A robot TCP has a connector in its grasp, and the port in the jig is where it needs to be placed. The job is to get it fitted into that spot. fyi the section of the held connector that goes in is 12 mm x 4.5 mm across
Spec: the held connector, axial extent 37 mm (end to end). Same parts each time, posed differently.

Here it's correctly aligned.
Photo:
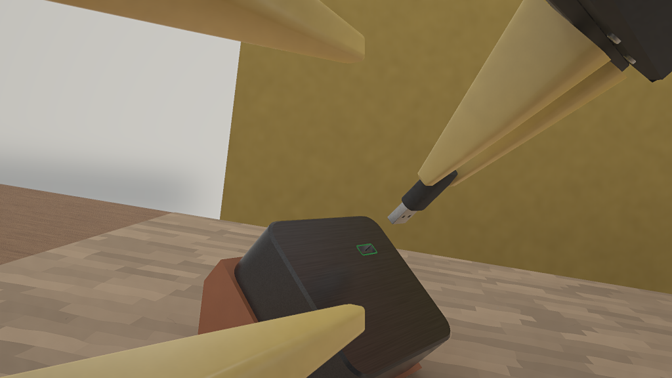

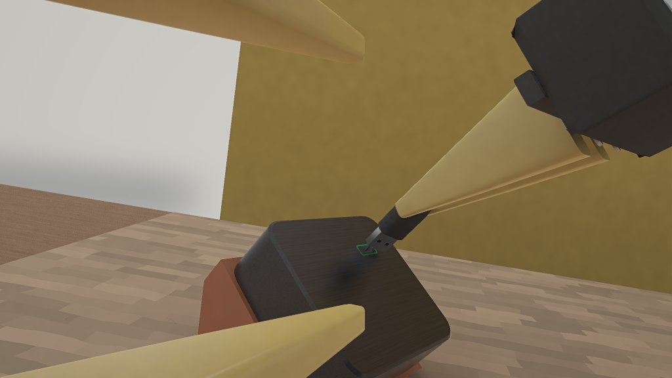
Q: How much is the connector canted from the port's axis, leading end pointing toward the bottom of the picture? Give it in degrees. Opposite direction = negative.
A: 0.0
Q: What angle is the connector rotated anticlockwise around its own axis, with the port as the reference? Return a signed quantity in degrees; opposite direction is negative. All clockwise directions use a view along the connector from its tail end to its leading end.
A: -27.7
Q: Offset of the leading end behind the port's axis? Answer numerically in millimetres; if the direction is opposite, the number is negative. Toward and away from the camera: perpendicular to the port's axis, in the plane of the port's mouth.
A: +3.5
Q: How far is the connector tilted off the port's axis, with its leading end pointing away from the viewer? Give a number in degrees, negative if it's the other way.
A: 0.0
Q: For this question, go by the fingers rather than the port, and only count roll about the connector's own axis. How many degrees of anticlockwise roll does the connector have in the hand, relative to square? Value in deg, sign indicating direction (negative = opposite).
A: -27.6
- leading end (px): [375, 246]
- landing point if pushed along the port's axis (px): [371, 249]
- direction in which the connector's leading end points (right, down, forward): [-0.59, 0.67, 0.46]
